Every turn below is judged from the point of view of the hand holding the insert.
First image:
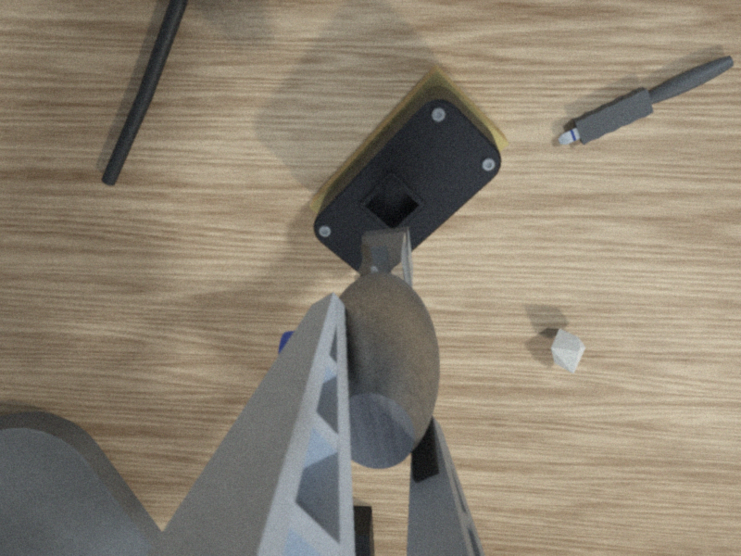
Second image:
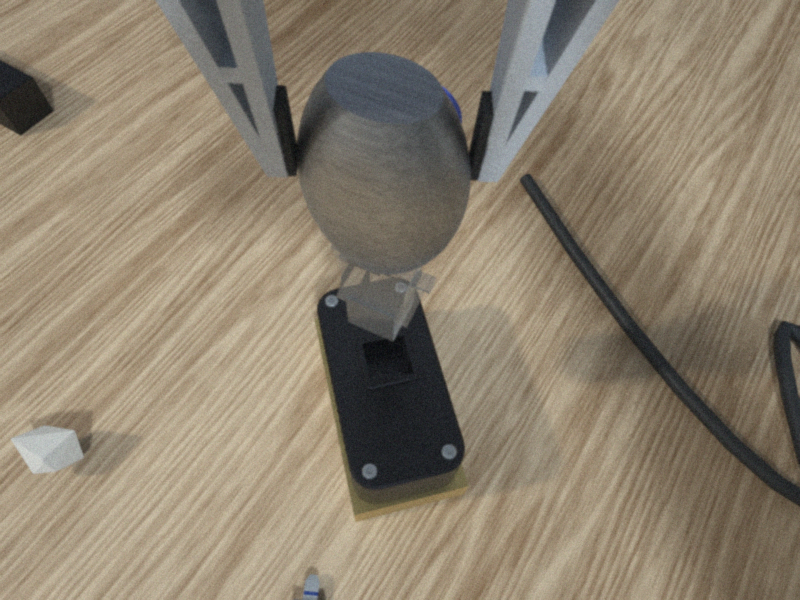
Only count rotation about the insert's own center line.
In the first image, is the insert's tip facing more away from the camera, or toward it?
Away

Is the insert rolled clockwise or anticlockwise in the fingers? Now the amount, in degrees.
Clockwise, 25.1°

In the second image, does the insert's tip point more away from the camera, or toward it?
Away

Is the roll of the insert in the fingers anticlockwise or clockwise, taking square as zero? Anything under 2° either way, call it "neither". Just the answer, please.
Clockwise
